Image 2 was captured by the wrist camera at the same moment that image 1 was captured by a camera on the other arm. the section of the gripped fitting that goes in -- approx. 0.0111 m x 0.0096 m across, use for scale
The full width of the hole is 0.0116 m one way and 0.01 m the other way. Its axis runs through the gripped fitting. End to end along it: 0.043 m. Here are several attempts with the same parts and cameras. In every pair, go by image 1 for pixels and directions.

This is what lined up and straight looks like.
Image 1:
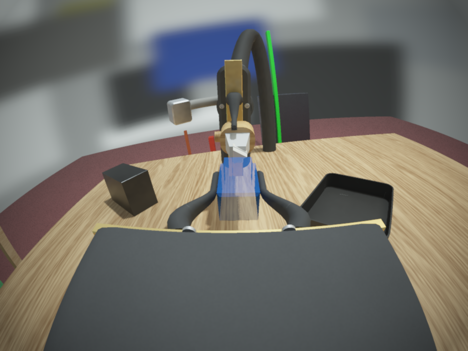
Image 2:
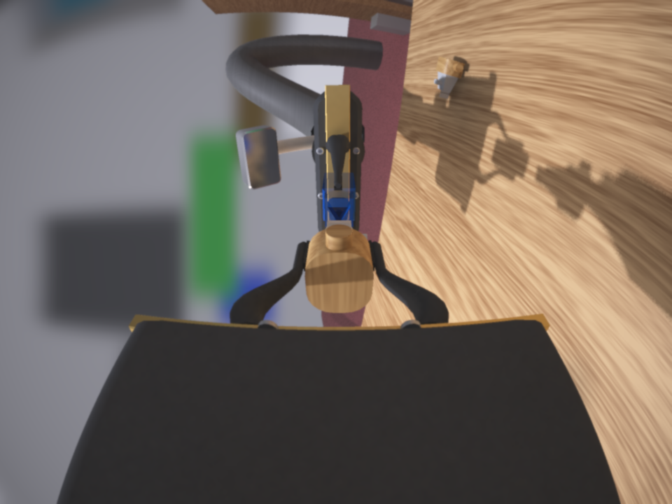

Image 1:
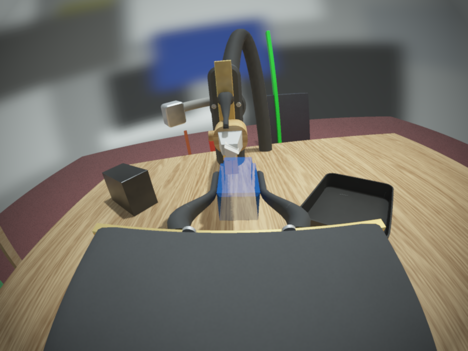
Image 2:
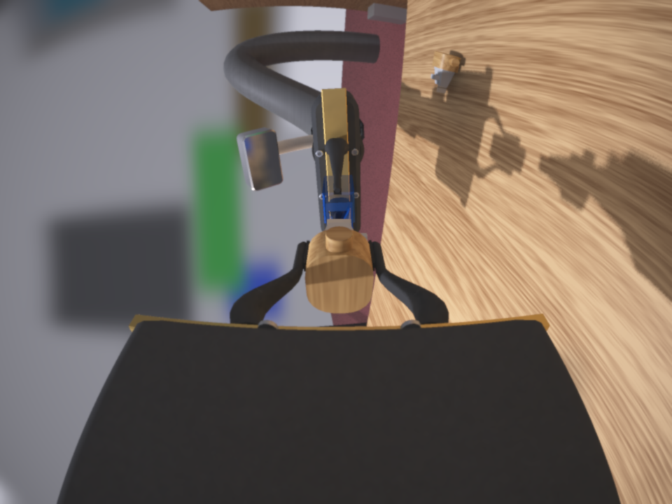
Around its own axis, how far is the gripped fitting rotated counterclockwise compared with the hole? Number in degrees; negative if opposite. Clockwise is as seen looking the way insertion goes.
-2
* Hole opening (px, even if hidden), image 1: [238, 167]
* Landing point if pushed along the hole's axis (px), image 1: [228, 168]

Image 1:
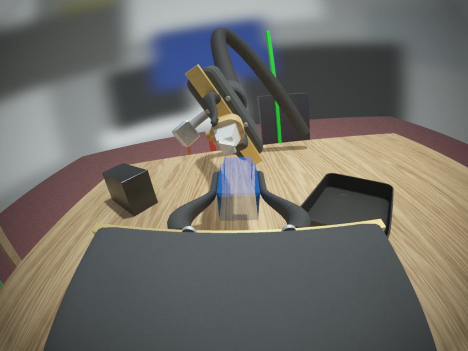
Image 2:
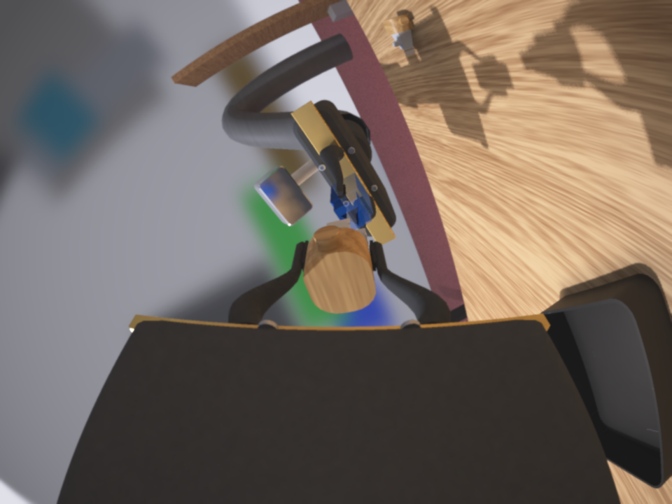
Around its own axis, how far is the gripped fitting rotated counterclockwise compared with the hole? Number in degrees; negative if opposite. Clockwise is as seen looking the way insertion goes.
-17
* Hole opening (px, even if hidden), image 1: [238, 167]
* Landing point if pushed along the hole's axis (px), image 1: [224, 163]
